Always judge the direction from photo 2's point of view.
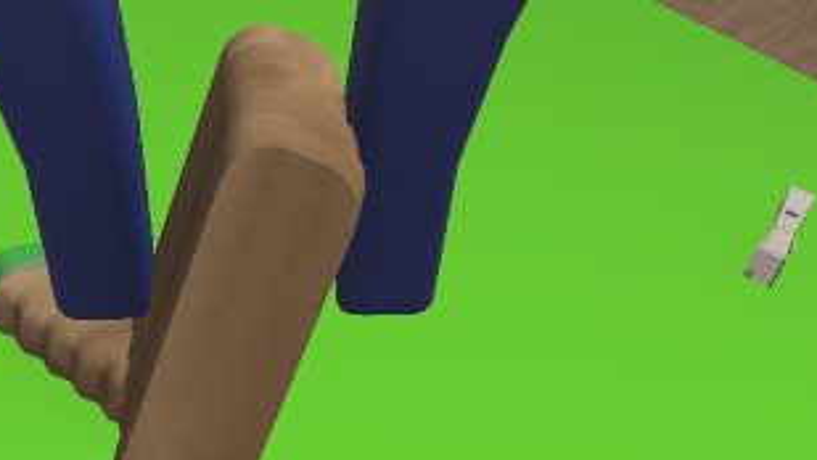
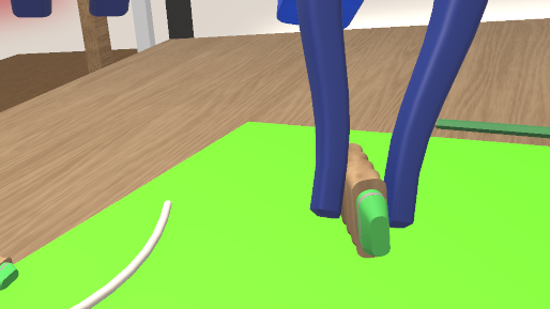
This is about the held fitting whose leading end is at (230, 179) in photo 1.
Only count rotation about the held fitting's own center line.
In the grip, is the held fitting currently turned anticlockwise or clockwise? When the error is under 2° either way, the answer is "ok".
Anticlockwise
